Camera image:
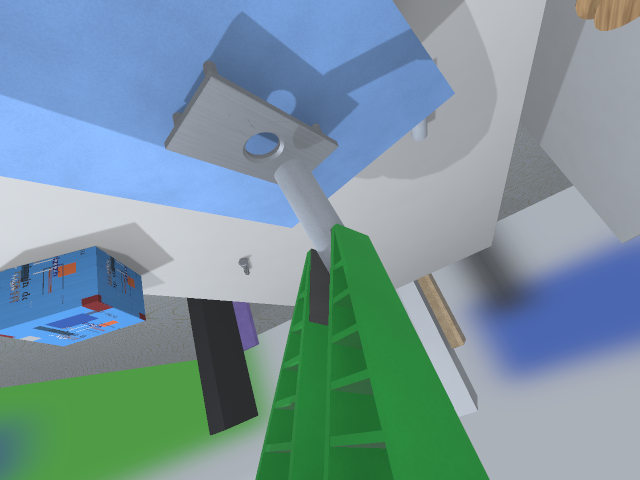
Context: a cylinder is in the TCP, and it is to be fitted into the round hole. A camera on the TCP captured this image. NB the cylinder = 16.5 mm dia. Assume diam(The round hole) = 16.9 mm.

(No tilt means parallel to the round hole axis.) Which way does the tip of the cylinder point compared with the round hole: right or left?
Left
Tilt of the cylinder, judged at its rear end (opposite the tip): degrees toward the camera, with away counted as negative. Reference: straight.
-10°
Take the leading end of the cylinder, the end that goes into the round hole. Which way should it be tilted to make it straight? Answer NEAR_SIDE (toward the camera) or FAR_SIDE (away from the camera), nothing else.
FAR_SIDE
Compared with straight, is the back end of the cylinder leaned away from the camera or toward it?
Away from the camera
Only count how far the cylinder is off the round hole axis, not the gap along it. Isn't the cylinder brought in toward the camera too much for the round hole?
No
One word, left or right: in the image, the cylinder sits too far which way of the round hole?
right
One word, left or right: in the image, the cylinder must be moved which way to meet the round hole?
left
